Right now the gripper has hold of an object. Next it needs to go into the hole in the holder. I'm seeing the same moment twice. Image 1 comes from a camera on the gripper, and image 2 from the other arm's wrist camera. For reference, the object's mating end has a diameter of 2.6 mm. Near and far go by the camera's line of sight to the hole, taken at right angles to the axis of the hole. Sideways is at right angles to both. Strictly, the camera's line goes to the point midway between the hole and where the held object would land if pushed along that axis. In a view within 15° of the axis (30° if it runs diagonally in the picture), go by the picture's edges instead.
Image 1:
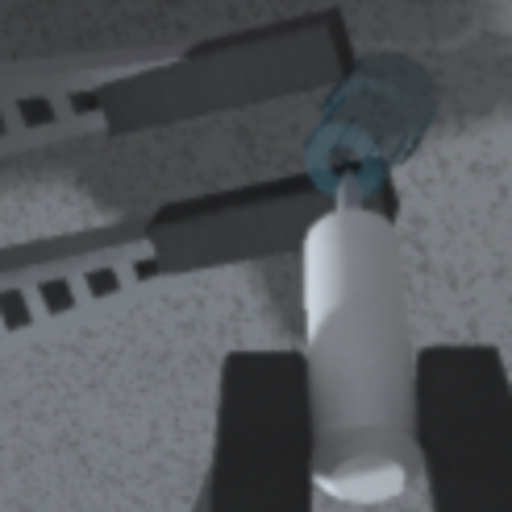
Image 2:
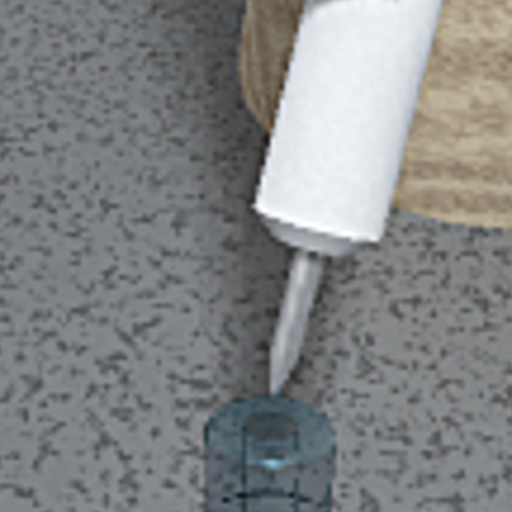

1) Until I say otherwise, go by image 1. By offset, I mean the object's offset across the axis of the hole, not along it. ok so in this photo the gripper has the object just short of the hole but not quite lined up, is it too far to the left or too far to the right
too far to the right

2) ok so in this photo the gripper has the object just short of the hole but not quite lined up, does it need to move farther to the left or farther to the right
farther to the left

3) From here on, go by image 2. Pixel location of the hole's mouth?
[270, 426]

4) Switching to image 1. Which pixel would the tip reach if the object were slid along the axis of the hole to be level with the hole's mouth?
[353, 163]

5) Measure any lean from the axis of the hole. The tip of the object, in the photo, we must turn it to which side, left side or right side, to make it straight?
right

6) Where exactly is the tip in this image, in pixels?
[348, 171]

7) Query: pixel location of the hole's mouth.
[344, 162]

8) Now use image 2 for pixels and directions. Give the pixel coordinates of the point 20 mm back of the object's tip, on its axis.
[330, 172]

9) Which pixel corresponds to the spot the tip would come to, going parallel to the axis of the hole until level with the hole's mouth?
[273, 419]

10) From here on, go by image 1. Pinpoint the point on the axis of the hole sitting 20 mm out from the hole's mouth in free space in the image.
[294, 234]

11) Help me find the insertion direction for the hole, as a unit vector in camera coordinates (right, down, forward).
[0.28, -0.43, 0.86]

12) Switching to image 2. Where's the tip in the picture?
[273, 396]

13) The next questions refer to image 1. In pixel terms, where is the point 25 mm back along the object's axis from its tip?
[356, 298]

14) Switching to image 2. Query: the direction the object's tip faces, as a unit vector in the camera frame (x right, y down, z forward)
[-0.24, 0.95, 0.21]

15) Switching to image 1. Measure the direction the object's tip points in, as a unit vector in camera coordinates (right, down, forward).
[-0.04, -0.58, 0.81]

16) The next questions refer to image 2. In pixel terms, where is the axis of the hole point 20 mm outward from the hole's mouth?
[275, 215]

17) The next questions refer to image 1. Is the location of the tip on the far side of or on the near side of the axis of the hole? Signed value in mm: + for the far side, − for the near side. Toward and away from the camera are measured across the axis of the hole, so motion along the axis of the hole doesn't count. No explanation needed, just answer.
-0.7

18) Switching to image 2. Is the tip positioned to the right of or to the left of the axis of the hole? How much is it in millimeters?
0.2 mm right
